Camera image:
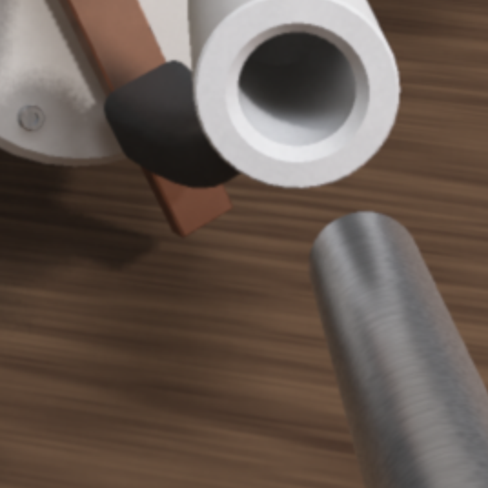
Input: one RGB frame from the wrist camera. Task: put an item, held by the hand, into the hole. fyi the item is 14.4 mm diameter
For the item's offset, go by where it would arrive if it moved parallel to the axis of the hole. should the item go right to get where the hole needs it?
no
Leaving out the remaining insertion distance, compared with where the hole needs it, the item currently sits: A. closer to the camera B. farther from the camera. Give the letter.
B
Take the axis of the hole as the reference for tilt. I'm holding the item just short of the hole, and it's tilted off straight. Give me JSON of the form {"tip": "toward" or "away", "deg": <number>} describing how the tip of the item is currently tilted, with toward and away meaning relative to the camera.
{"tip": "away", "deg": 5}
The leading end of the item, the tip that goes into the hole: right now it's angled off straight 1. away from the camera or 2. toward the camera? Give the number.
1
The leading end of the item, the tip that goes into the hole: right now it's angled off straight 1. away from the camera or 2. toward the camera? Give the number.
1
